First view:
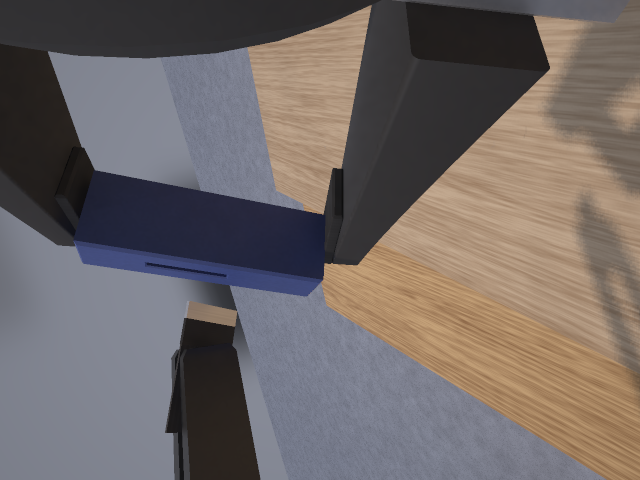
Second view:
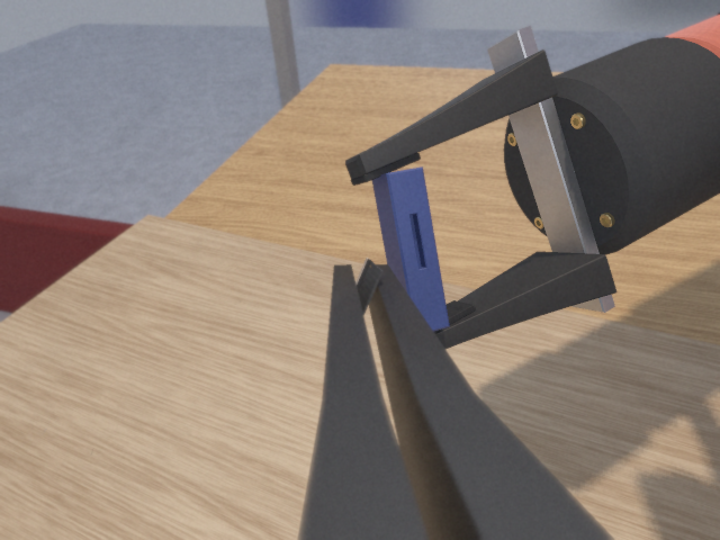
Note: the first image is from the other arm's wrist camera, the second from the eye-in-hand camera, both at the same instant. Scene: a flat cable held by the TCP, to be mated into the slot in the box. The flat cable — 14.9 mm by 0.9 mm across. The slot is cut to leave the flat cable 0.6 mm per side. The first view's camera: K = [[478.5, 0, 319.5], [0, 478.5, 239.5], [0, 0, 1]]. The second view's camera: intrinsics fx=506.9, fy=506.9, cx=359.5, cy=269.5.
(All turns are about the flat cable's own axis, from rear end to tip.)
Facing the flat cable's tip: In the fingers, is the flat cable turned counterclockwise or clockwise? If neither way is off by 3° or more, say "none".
Counterclockwise
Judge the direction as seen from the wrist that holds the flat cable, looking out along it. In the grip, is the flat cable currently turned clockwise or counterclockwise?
Clockwise
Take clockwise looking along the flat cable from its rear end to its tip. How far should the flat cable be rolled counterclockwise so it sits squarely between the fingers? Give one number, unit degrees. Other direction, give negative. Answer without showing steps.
+23
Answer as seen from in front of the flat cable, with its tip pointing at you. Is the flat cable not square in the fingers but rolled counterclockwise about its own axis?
Yes
